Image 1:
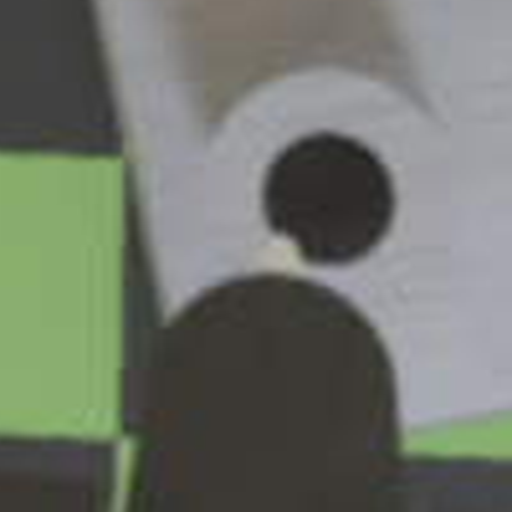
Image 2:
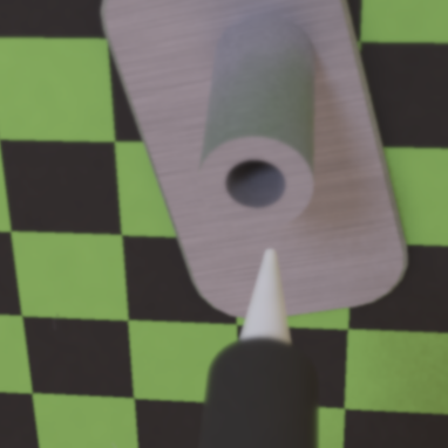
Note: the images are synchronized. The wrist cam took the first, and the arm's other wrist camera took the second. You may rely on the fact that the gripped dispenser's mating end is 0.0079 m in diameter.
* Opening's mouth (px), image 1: (328, 199)
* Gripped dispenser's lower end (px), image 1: (281, 247)
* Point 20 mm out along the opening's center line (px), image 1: (328, 236)
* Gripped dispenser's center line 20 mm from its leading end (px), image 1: (275, 342)
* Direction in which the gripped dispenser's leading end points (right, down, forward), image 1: [0.13, -0.04, 0.99]
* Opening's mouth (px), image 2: (255, 184)
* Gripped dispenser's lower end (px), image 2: (270, 253)
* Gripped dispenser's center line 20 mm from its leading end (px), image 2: (265, 336)
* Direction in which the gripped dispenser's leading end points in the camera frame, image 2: [0.14, -0.44, 0.89]
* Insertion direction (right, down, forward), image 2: [0.13, -0.55, 0.82]
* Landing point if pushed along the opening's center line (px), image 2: (274, 178)
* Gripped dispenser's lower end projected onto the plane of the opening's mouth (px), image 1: (284, 213)

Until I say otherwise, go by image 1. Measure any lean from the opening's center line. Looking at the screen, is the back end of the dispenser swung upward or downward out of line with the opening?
downward

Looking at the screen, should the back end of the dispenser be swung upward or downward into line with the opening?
upward

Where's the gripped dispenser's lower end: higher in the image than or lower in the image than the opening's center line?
Lower

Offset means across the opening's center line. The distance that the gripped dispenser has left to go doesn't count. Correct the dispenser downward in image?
No

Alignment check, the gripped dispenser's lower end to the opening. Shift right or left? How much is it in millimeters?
Right, 3 mm

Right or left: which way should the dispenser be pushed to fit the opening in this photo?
It should be pushed to the right.

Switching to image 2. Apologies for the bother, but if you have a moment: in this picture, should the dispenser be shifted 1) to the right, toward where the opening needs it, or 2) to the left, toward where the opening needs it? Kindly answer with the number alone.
2

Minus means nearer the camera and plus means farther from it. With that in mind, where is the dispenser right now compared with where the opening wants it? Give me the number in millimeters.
-1 mm

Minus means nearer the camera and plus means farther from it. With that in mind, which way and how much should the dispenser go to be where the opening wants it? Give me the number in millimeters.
+1 mm

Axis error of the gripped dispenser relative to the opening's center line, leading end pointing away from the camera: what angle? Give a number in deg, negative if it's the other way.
8

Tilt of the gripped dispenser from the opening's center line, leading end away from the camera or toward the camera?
Away
